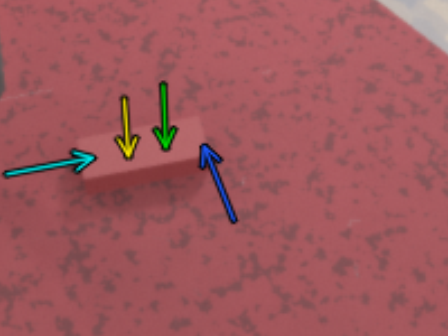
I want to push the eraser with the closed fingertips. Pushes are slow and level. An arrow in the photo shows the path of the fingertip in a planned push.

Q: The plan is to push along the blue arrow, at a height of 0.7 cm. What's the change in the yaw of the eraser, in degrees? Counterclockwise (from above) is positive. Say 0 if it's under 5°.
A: 22

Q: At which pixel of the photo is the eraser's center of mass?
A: (143, 155)

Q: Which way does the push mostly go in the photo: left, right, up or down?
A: up
